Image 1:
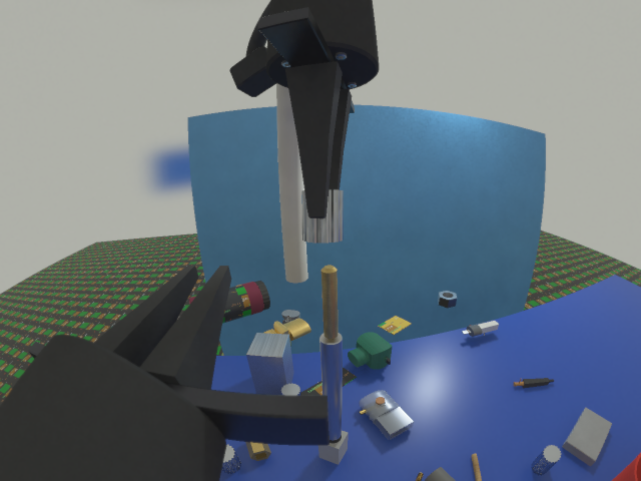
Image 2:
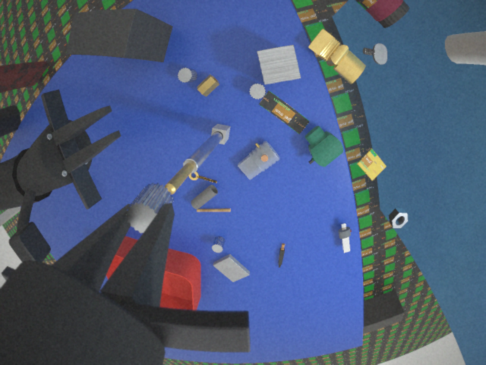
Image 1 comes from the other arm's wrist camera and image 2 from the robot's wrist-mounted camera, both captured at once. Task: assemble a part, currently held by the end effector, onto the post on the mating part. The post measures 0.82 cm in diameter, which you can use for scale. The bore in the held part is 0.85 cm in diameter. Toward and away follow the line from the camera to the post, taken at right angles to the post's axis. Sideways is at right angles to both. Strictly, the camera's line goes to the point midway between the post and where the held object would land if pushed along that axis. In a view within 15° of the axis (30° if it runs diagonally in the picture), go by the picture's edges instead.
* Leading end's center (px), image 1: (322, 239)
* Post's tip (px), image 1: (329, 266)
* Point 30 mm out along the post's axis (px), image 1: (327, 208)
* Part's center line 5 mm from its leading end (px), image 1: (322, 229)
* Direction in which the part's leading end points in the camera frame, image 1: [0.01, 0.99, 0.16]
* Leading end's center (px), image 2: (157, 197)
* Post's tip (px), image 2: (168, 190)
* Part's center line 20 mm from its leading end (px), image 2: (145, 215)
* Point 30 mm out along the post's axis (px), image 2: (148, 214)
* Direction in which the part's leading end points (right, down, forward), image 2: [0.00, -0.42, 0.91]
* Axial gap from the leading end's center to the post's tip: 1.45 cm
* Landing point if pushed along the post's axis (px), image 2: (166, 186)
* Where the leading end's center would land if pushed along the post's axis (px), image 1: (323, 267)

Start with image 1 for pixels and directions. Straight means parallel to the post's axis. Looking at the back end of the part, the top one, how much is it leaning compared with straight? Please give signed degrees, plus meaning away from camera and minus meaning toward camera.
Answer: +7°

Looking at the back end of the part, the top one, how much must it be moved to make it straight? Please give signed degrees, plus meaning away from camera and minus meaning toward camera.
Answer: -7°

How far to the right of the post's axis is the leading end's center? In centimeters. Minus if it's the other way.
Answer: -0.27

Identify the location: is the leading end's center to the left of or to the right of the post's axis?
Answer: Left
